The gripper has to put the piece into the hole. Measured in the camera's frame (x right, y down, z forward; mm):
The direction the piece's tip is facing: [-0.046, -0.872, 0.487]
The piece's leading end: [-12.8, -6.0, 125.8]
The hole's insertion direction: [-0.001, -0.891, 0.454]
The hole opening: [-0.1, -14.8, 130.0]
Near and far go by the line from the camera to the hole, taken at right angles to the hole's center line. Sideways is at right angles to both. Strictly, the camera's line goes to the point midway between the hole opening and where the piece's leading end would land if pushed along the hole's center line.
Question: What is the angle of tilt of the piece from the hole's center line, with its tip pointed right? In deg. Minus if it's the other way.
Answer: -2

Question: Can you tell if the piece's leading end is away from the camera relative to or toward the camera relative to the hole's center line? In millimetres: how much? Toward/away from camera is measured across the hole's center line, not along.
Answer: Away, 1.1 mm

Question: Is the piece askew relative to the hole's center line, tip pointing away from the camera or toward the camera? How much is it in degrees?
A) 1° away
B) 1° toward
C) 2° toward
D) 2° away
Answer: D

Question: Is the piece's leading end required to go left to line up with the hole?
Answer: No
